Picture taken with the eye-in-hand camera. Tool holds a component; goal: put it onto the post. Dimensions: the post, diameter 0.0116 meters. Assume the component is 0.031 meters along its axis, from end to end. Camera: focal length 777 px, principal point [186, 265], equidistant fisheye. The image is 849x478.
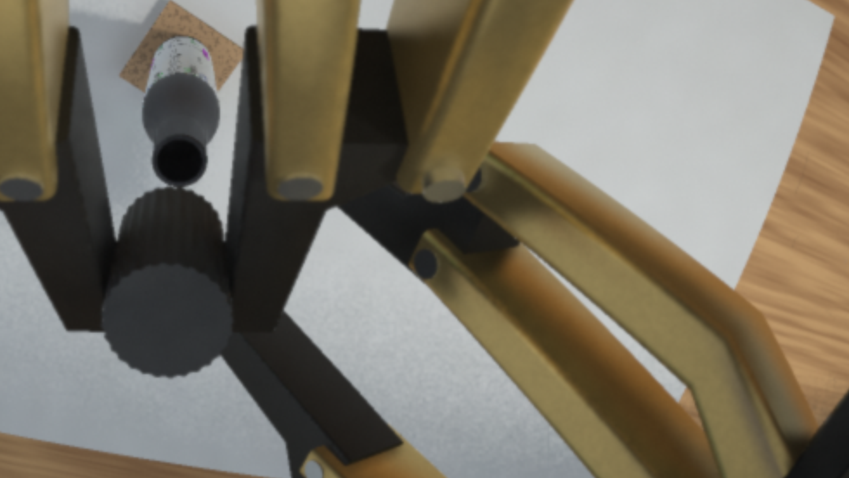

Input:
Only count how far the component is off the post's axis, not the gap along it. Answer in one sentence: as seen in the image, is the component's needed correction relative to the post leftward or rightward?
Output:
Its needed correction is rightward.
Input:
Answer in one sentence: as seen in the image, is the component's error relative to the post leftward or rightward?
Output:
Its error is leftward.
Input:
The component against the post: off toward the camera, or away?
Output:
away
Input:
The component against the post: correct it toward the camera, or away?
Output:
toward the camera
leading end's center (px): [171, 235]
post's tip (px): [179, 161]
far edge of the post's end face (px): [178, 187]
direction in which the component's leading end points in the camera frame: [0.00, -0.43, 0.90]
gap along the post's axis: 31 mm
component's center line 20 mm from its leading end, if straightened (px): [169, 288]
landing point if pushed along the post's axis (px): [174, 178]
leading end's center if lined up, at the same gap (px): [178, 215]
